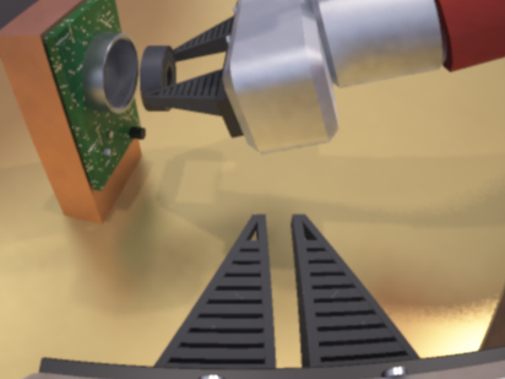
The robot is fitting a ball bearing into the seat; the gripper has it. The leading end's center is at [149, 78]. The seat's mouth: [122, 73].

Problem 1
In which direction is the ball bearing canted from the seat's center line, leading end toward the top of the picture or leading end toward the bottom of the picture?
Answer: down
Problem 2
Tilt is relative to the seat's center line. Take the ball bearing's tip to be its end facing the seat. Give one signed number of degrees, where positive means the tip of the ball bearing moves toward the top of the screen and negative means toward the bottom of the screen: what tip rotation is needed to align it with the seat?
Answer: 4
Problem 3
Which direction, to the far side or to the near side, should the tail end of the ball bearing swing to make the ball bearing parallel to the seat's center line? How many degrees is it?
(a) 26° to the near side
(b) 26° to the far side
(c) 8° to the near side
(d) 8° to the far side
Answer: c
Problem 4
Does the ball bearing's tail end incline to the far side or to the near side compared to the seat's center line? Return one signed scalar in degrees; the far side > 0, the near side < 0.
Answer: 8
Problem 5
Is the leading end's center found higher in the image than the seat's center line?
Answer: no
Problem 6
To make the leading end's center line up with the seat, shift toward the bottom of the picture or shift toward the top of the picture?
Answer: up
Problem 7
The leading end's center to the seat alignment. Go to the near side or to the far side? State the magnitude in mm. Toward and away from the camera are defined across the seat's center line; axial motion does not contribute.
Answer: 10.5 mm to the near side
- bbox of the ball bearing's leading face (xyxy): [139, 45, 157, 111]
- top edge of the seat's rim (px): [125, 39]
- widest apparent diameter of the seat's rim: 69 px
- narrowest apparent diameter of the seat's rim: 31 px
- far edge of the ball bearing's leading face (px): [157, 79]
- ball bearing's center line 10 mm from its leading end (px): [167, 78]
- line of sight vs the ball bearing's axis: 74°
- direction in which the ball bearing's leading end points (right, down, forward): [-0.98, -0.06, 0.19]
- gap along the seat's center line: 10.6 mm
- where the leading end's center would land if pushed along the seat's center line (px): [131, 77]
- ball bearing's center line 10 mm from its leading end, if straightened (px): [166, 79]
